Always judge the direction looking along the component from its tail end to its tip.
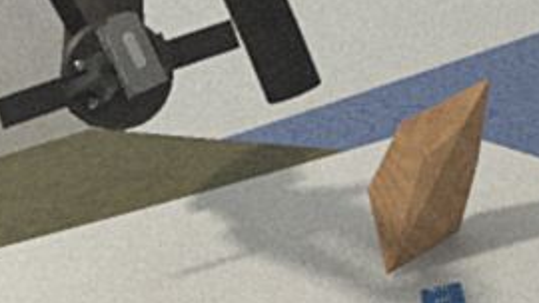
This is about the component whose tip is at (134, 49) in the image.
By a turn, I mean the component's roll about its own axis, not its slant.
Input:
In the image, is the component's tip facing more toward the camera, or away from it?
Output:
Toward
